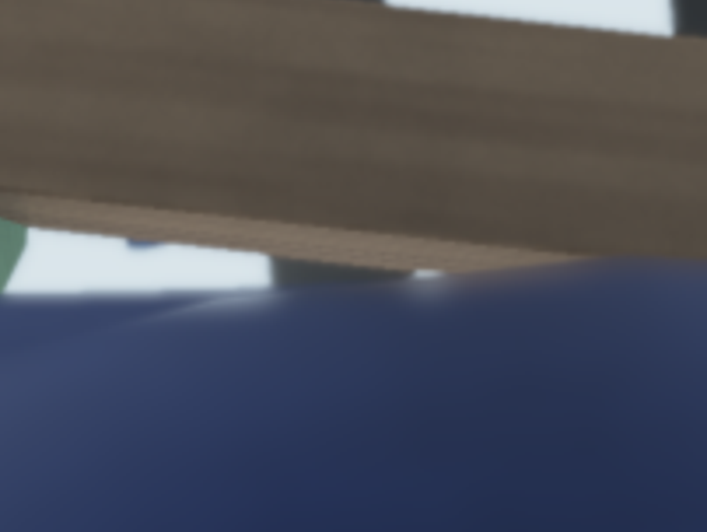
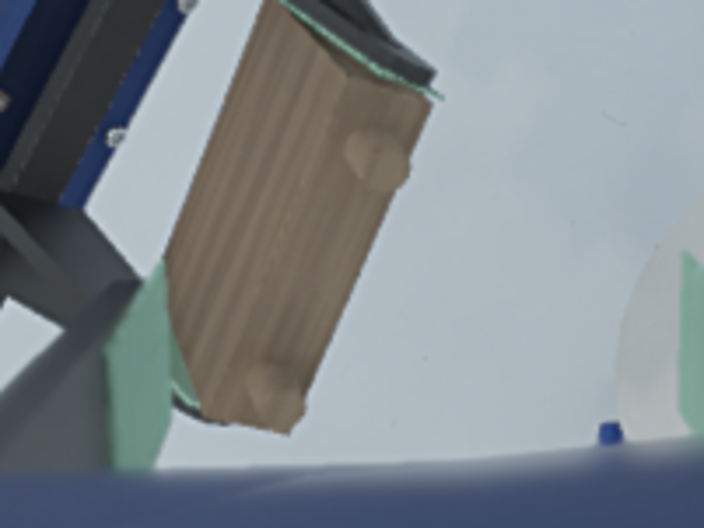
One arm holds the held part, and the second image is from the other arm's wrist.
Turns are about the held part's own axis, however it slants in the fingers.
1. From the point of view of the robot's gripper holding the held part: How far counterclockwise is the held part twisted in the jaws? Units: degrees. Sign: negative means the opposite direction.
-8
